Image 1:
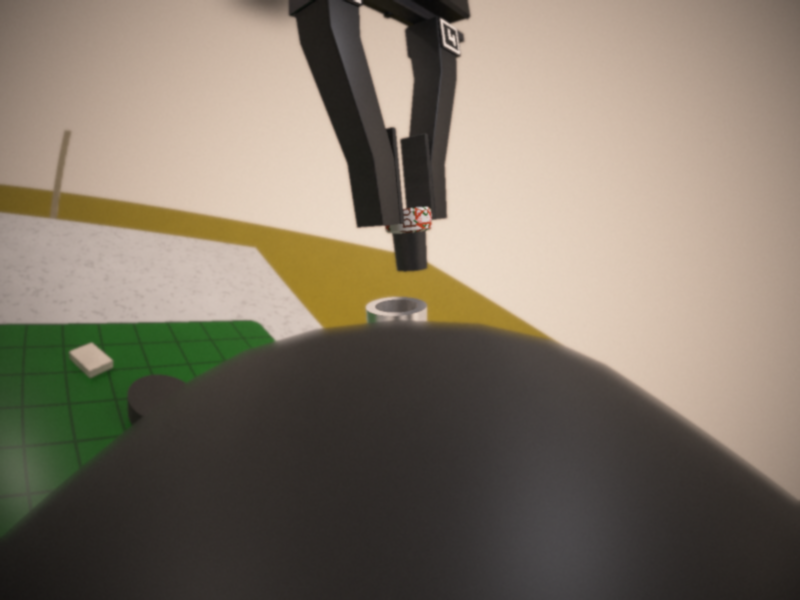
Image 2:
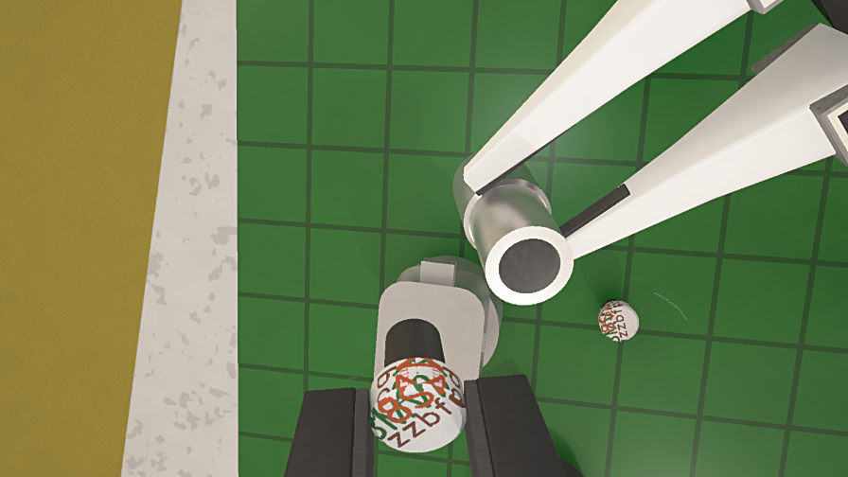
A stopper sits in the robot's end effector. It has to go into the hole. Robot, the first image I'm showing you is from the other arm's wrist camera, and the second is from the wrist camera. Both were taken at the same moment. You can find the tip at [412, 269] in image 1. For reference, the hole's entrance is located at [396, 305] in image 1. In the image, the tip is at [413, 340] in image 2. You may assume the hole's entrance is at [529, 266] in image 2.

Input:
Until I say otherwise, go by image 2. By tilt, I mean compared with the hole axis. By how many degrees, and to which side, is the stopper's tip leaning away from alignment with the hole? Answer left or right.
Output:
2.1 degrees, right
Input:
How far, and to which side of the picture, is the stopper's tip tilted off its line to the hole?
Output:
2.1° to the right
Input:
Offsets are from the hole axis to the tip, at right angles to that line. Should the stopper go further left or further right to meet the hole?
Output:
right
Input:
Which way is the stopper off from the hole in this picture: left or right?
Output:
left
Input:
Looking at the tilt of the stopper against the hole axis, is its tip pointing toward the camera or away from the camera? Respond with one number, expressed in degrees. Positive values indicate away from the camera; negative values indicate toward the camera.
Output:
-4.7
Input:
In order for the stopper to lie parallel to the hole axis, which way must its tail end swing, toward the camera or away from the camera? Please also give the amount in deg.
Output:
Toward, 4.7 degrees
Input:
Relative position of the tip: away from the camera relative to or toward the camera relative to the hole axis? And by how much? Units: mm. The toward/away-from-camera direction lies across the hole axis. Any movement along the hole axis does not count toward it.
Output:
Away, 7.4 mm
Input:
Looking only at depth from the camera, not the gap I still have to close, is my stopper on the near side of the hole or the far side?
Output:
It's on the far side.
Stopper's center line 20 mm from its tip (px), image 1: [407, 219]
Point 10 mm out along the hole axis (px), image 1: [395, 276]
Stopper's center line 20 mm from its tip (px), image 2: [417, 407]
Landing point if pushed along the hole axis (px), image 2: [411, 325]
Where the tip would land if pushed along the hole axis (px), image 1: [412, 282]
